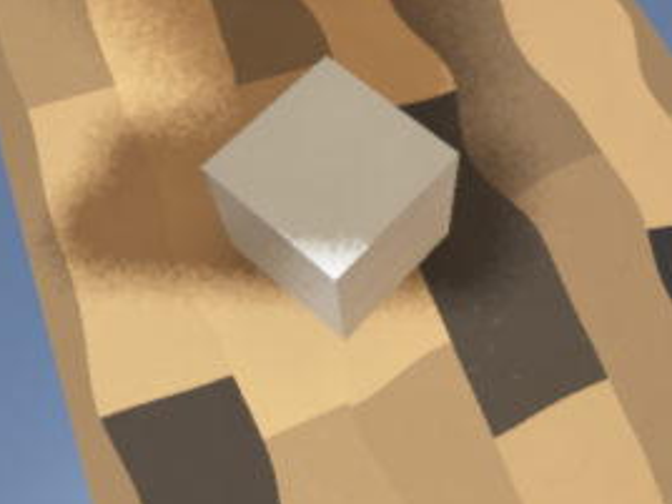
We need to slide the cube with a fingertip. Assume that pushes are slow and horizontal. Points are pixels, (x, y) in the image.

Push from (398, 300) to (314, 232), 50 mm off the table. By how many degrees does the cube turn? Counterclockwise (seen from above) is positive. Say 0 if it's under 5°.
-22
